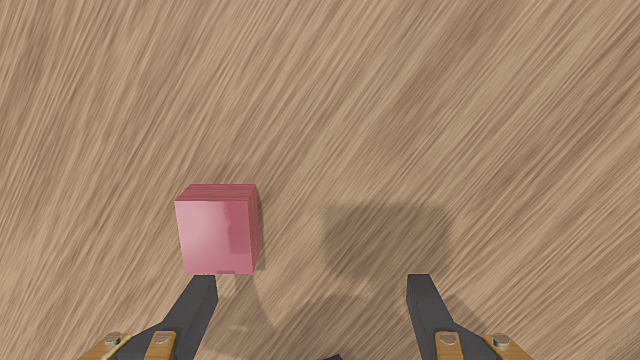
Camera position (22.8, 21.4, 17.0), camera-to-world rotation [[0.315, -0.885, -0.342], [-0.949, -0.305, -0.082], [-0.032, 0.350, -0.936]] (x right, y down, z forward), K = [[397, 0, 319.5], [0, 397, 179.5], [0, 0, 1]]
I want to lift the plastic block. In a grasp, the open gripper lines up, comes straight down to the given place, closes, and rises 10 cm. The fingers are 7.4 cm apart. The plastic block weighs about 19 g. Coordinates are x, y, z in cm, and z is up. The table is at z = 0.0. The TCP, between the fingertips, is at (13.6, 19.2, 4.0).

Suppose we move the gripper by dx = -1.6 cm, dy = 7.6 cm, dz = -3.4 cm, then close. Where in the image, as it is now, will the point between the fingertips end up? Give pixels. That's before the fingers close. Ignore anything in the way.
(150, 225)

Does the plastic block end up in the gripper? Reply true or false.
false

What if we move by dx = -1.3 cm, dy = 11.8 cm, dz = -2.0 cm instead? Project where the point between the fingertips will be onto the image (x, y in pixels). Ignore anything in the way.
(40, 204)

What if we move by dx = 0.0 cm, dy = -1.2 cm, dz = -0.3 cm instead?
(340, 291)

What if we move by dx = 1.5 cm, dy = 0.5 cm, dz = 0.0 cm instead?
(311, 252)

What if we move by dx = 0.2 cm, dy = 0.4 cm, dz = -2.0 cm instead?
(306, 254)

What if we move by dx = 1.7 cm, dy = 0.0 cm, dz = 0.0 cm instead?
(325, 251)

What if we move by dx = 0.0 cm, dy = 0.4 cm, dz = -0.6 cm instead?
(301, 276)

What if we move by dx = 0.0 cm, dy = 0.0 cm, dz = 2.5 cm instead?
(306, 333)
